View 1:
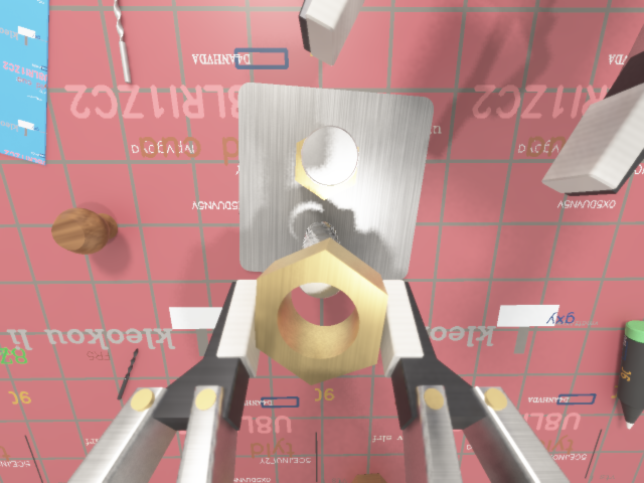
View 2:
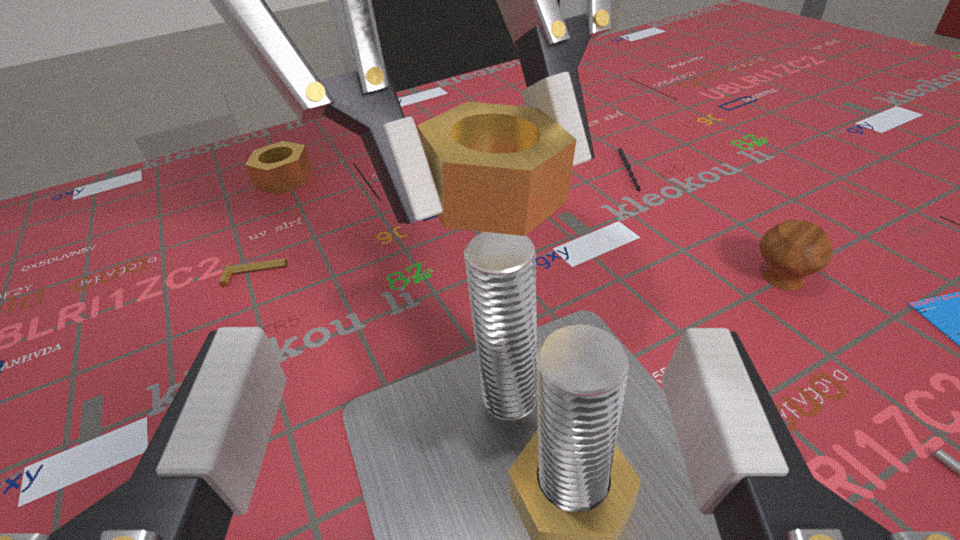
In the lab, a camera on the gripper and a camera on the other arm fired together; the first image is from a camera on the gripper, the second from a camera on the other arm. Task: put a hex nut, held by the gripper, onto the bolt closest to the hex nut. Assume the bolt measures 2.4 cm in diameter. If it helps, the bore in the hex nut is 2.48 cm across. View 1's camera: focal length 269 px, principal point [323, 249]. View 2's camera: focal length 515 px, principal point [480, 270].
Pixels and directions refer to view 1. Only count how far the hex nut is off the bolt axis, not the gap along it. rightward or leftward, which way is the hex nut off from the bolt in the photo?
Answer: rightward

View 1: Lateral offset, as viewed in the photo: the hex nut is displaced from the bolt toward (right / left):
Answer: Right

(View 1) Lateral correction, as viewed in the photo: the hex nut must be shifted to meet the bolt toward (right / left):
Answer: Left

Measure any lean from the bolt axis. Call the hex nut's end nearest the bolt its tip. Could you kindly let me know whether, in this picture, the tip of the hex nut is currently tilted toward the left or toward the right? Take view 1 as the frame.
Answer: The tip is tilted toward the right.

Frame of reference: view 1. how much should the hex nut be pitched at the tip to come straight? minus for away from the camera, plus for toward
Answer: +2°

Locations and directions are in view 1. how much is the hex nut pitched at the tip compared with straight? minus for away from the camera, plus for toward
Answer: -2°

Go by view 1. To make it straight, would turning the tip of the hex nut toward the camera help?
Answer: Yes
